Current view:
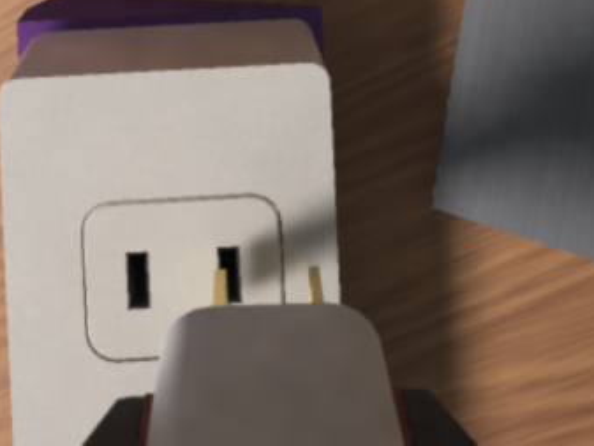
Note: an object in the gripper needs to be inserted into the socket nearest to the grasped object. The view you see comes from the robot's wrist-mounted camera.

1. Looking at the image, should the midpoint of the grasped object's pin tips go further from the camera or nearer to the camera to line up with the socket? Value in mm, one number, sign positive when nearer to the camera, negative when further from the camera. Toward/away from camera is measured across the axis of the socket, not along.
0.5

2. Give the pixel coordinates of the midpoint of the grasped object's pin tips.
(267, 289)

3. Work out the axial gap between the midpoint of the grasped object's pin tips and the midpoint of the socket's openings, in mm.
2.6 mm

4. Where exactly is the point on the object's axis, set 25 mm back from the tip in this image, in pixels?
(273, 434)

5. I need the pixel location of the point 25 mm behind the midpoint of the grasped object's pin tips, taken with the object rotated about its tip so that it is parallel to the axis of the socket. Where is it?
(283, 431)

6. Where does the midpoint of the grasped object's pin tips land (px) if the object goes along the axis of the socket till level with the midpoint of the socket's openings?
(266, 278)

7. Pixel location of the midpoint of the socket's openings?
(183, 277)

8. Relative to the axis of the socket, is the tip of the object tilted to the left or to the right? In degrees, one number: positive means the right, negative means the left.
2.3
